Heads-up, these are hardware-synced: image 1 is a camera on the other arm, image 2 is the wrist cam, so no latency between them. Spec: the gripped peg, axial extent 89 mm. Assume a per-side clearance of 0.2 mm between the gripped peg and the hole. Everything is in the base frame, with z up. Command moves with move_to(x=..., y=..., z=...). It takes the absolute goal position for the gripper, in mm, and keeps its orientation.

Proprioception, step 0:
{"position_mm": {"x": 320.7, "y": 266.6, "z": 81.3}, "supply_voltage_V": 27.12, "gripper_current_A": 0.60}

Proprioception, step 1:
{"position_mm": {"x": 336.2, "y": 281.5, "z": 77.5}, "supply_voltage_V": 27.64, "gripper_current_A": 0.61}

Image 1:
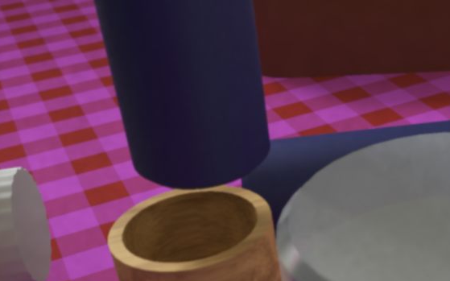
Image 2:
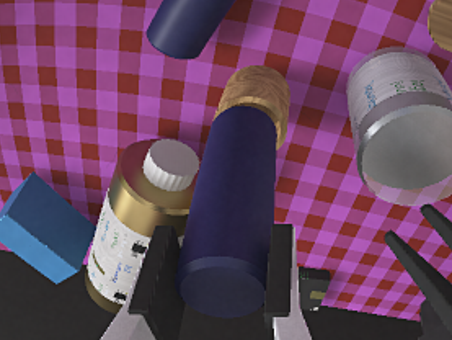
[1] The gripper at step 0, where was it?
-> {"x": 320.7, "y": 266.6, "z": 81.3}
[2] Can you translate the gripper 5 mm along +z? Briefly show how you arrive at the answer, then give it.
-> Now at {"x": 336.2, "y": 281.5, "z": 77.5}
Move by {"x": 0.0, "y": 0.0, "z": 5.0}
x: 336.2 + 0.0 = 336.2
y: 281.5 + 0.0 = 281.5
z: 77.5 + 5.0 = 82.5
So: move_to(x=336.2, y=281.5, z=82.5)
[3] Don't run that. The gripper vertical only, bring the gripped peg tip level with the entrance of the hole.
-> move_to(x=336.2, y=281.5, z=63.9)
